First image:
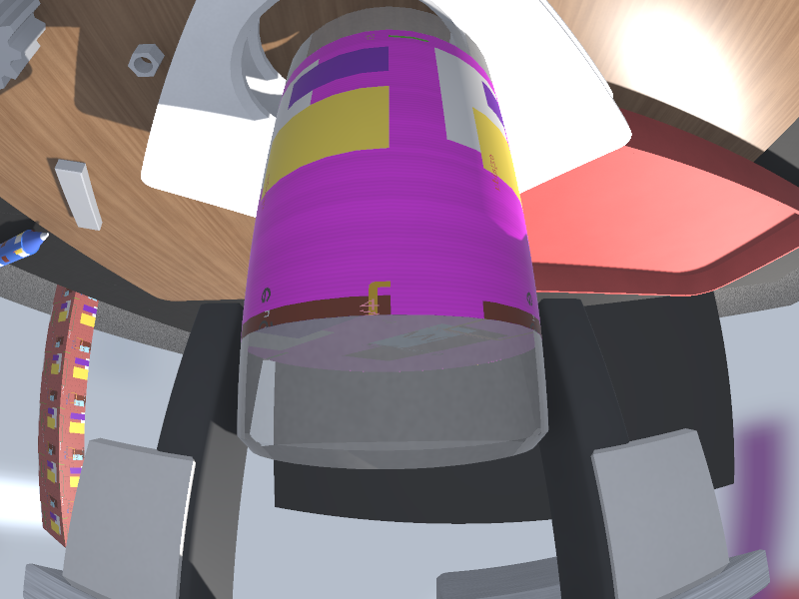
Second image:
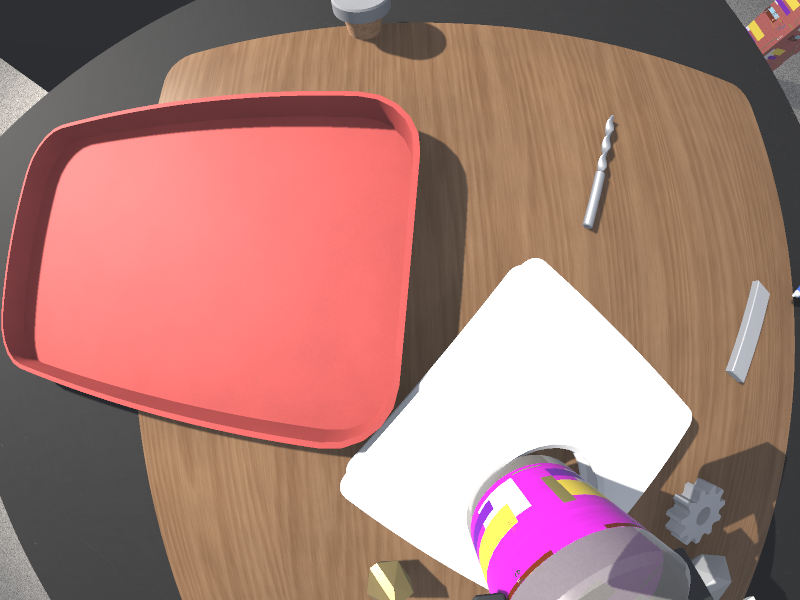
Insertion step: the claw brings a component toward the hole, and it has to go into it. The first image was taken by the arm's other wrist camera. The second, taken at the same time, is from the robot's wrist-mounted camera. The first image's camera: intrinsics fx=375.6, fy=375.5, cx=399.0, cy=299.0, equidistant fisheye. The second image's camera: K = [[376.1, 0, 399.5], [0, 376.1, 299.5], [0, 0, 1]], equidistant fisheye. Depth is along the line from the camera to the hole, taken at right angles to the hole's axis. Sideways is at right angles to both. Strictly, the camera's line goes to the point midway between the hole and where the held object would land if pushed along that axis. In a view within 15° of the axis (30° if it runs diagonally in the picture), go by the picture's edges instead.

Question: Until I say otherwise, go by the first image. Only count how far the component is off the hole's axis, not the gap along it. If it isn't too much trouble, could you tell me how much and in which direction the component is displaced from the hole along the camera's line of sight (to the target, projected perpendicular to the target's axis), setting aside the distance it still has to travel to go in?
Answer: 1 mm away from the camera
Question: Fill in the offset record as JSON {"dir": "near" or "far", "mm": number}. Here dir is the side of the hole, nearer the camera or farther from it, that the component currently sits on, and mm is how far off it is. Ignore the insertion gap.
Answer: {"dir": "far", "mm": 1}
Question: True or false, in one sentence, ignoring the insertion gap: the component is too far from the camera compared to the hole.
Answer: True, it is too far from the camera.
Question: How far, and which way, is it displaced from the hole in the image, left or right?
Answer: 9 mm right
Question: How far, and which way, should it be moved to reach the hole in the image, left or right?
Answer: 9 mm left
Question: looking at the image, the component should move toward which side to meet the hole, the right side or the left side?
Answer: the left side
